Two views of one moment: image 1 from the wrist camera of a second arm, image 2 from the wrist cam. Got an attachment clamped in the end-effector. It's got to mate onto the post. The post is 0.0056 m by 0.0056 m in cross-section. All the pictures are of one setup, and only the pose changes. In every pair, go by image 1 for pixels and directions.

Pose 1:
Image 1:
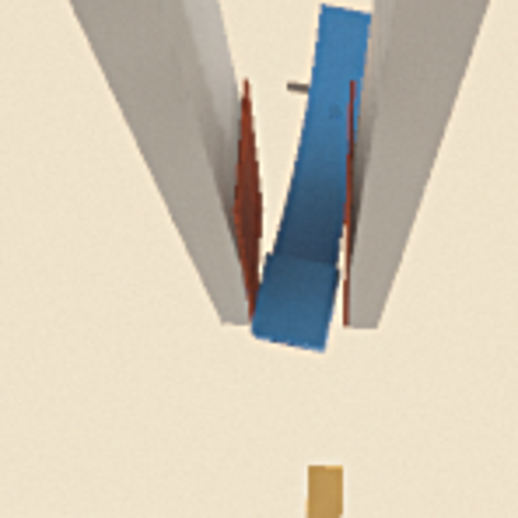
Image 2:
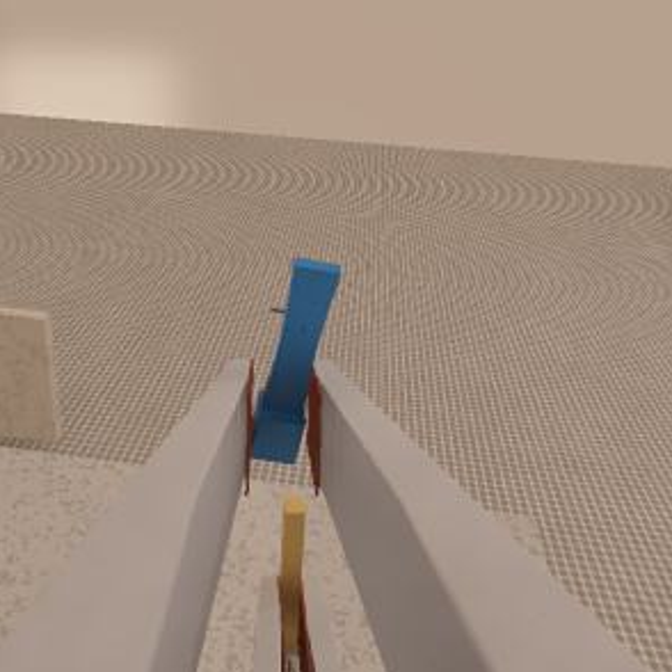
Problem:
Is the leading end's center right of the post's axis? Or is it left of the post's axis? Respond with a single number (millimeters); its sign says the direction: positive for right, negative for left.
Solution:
-6.7

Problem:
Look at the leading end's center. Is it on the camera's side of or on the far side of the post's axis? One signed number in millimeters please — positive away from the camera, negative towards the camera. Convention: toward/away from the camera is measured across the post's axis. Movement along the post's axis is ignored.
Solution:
0.4

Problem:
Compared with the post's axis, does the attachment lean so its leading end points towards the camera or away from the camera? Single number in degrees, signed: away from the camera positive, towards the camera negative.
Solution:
2

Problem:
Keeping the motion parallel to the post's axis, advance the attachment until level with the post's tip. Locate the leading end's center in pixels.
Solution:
x=284, y=464

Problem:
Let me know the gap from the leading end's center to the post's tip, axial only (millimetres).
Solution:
19.7 mm

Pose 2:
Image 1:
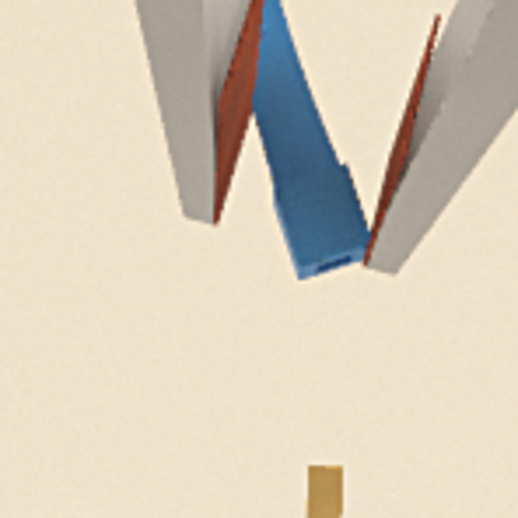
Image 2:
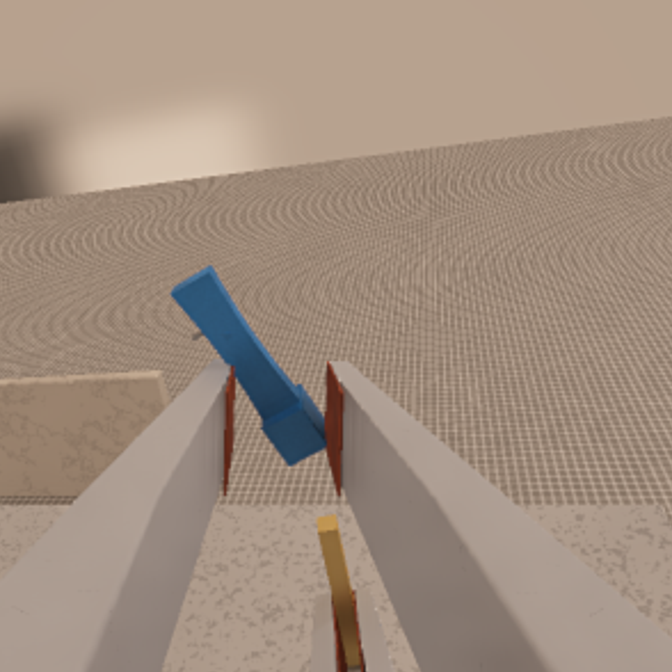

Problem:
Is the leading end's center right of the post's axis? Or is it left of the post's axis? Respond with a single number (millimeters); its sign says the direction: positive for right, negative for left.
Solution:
0.5

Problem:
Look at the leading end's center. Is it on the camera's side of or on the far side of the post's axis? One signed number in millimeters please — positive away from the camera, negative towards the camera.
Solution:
-5.6

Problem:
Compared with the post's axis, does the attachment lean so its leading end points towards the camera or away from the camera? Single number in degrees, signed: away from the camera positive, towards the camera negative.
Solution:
0

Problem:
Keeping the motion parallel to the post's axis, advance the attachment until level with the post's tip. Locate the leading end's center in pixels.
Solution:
x=328, y=466

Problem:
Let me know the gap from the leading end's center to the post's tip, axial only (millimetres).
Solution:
31.9 mm

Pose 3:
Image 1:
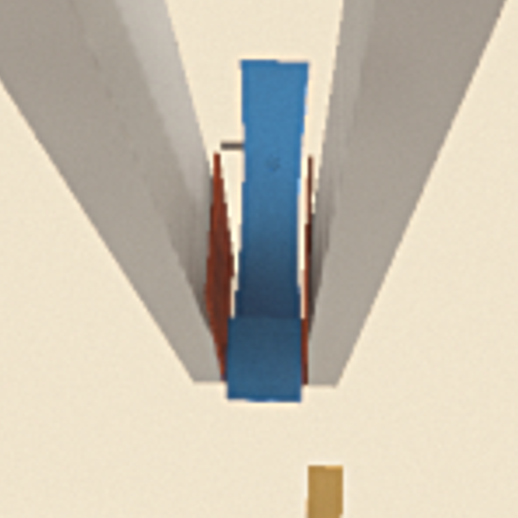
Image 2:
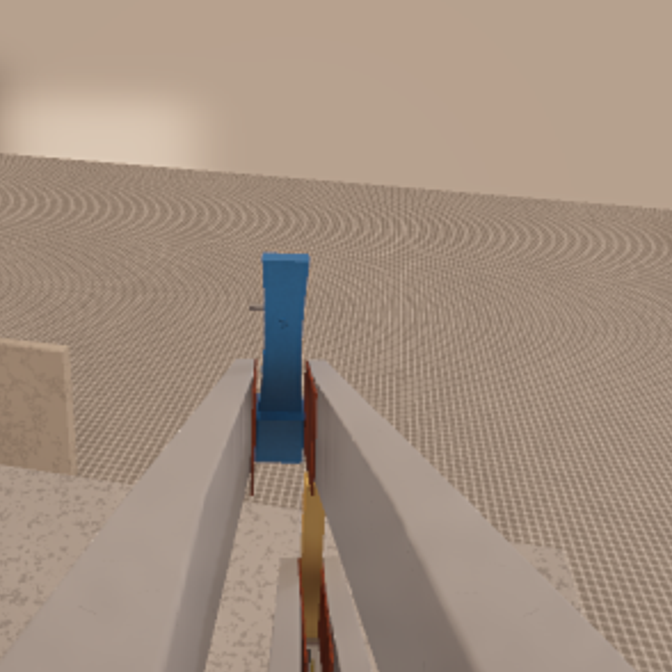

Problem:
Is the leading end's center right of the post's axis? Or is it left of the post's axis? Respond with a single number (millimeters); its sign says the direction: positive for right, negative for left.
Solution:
-10.2

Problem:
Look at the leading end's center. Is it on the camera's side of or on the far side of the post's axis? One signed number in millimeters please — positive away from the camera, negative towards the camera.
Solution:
-0.9

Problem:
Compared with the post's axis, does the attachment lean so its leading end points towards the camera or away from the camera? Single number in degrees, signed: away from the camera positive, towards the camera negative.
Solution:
2

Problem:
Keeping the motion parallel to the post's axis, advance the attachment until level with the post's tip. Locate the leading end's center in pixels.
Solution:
x=262, y=464

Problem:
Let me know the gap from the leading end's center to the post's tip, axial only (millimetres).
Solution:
10.1 mm

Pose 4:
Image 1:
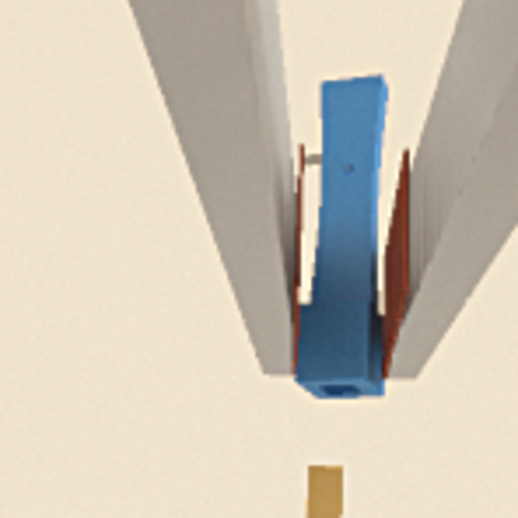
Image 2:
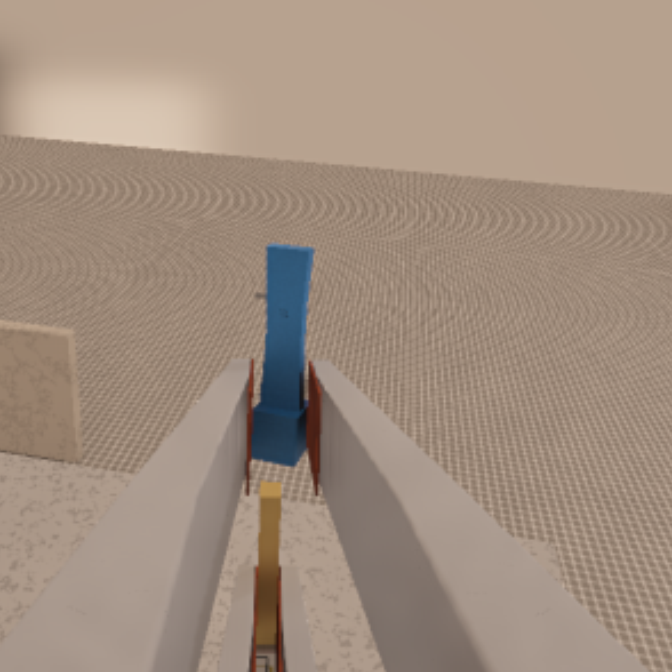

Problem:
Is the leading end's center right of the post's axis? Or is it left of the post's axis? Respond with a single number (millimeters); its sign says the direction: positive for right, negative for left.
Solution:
2.0

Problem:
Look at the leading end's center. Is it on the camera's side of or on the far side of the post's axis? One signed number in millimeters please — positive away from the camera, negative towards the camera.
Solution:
-0.9

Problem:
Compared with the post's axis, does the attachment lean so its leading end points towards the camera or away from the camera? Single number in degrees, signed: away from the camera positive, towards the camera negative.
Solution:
-11

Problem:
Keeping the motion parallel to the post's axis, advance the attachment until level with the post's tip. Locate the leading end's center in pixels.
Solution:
x=337, y=466

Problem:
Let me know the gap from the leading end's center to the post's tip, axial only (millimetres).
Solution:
12.4 mm

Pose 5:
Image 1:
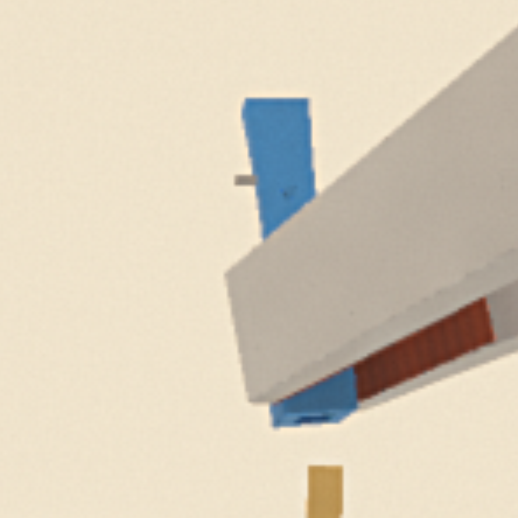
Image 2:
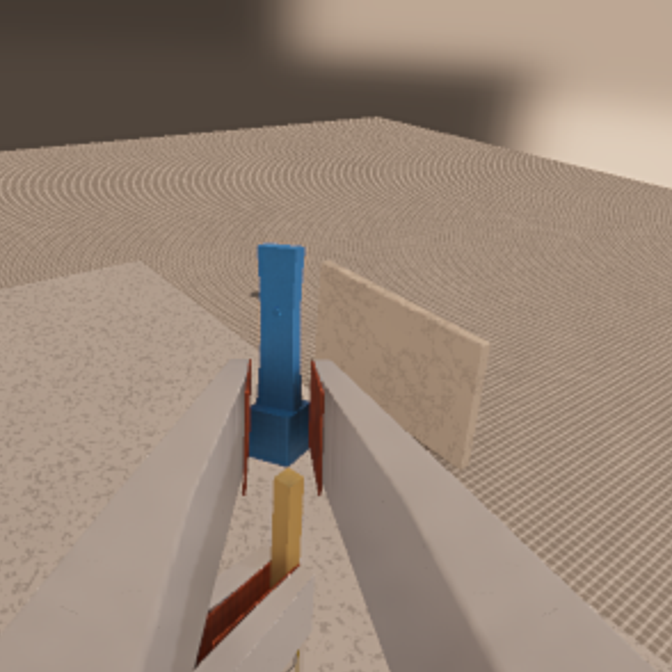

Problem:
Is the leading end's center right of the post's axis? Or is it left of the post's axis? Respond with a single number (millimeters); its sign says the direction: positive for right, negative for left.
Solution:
-2.1

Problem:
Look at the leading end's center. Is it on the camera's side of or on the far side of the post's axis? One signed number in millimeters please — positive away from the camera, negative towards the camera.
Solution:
-2.0

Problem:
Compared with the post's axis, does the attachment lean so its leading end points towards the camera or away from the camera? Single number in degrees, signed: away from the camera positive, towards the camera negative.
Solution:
-8

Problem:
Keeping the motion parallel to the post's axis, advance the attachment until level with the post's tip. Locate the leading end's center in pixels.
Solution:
x=312, y=465

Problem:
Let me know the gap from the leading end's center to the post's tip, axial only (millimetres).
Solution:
7.5 mm

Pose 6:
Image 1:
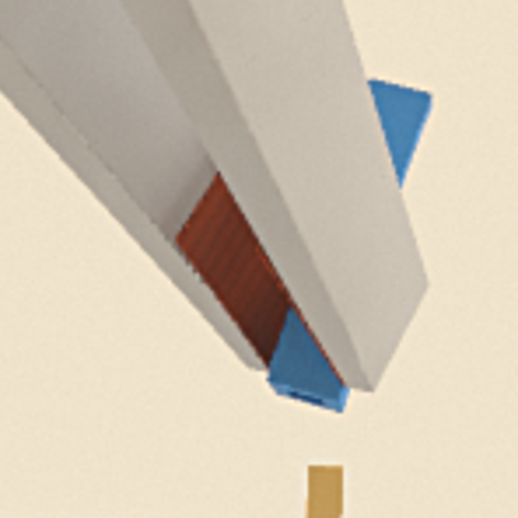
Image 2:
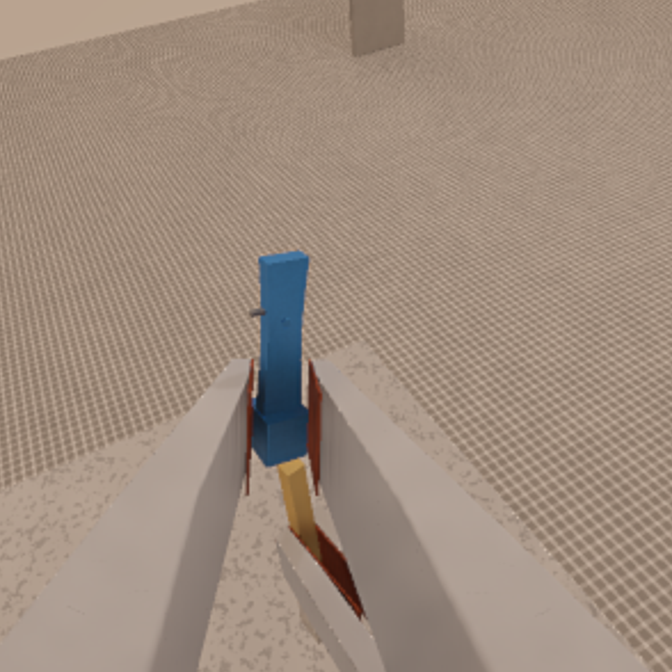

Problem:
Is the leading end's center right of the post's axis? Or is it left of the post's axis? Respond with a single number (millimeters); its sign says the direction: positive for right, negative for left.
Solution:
-3.7

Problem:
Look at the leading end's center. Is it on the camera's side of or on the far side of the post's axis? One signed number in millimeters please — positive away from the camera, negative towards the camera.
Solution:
-1.6

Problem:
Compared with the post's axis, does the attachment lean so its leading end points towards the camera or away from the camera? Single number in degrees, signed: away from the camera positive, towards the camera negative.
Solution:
-6

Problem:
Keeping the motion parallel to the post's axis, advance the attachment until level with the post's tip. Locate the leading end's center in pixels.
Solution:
x=303, y=465

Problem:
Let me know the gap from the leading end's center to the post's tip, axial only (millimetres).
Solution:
10.9 mm
